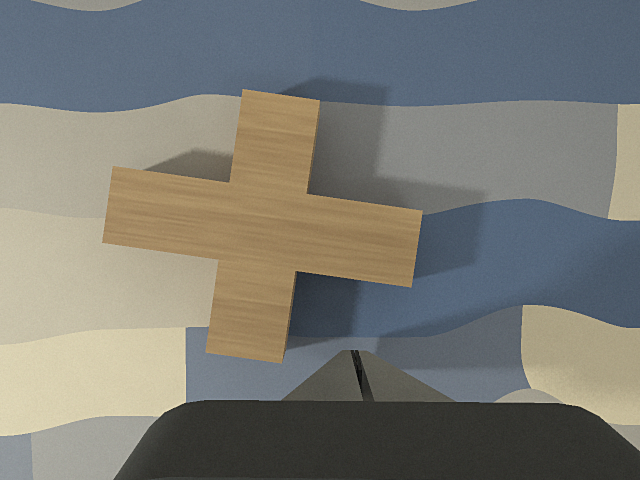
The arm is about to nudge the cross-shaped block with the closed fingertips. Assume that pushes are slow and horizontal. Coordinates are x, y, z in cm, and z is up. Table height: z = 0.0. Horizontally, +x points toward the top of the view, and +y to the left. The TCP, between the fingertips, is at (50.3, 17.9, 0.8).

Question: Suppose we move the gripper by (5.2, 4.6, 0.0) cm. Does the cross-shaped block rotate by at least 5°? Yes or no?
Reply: Yes

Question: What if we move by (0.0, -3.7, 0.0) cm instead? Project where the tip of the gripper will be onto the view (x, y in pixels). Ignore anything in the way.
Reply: (443, 365)

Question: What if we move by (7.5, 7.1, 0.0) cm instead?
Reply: (179, 182)
